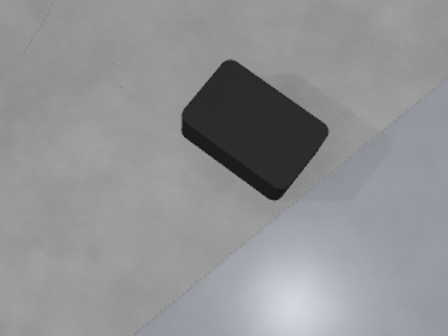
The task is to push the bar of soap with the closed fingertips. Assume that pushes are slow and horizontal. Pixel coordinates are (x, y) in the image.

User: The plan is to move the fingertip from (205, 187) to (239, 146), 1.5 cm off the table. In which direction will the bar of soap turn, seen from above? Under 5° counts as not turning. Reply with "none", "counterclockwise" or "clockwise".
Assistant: none
